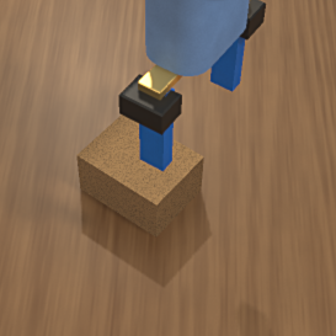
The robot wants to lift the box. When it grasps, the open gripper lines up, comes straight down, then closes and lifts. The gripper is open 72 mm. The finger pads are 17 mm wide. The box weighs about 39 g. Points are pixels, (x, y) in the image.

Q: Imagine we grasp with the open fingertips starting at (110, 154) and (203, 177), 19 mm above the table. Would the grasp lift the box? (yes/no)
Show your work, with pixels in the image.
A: Way in: a finger hits the box at (112, 130).
Answer: no
